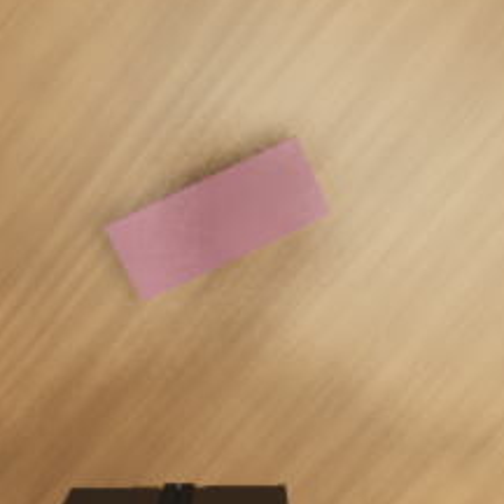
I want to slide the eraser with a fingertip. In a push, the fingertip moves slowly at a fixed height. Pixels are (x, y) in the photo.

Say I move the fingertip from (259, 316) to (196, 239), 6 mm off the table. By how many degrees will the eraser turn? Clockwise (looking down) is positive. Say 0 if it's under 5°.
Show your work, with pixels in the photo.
In the photo, it goes mostly up.
The center of mass is at (218, 218).
The push's line passes left of the center of mass.
Pushing up, left of the center of mass, turns it clockwise.
Answer: 25
